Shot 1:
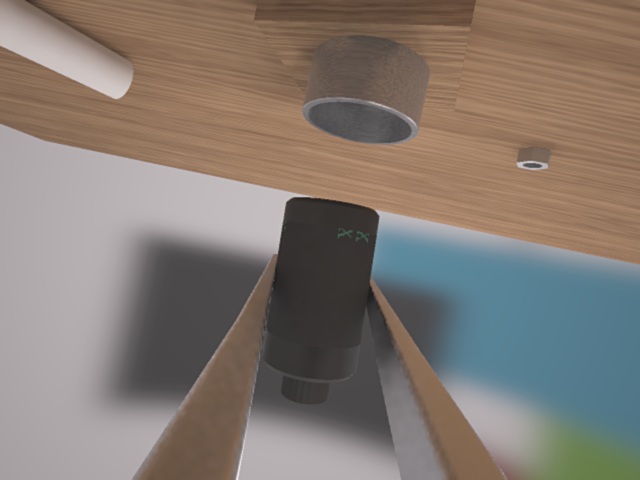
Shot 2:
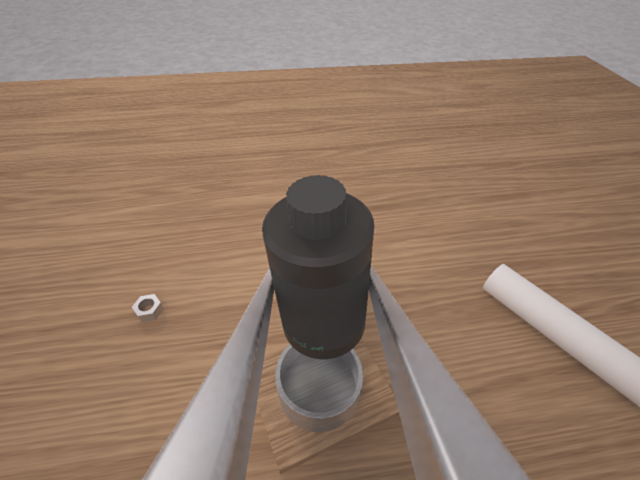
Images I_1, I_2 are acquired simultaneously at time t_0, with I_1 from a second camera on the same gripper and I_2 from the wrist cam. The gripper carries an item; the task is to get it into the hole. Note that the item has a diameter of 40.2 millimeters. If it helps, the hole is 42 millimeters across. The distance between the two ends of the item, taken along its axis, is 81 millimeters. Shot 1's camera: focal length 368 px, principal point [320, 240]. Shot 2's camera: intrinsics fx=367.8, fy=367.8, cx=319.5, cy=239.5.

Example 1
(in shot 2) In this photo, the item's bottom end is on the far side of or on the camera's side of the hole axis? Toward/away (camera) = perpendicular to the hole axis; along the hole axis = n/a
far side
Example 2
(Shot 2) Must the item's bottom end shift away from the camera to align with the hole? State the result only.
no
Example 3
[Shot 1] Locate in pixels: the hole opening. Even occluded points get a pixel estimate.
[359, 124]
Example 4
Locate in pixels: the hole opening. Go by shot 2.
[319, 371]
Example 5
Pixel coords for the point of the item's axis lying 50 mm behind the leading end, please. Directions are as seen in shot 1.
[315, 321]
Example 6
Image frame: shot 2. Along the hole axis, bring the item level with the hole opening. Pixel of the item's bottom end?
[322, 353]
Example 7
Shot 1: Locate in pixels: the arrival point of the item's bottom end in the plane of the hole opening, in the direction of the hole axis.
[348, 131]
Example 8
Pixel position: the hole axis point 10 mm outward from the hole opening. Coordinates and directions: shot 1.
[353, 149]
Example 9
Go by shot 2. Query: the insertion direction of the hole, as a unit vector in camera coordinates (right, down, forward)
[-0.01, 0.69, 0.72]
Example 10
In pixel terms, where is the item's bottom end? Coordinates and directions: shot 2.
[324, 322]
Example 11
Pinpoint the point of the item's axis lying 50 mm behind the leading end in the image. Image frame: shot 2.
[319, 255]
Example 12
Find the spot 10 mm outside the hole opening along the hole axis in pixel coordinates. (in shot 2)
[319, 363]
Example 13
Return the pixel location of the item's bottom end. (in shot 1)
[333, 205]
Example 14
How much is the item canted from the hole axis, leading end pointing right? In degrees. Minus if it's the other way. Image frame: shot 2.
3
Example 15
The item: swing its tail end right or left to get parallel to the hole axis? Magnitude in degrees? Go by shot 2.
right, 3 deg
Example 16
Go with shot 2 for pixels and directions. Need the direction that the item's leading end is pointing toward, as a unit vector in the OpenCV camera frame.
[0.04, 0.69, 0.72]
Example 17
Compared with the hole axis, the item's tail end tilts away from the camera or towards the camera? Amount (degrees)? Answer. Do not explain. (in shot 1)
0 deg
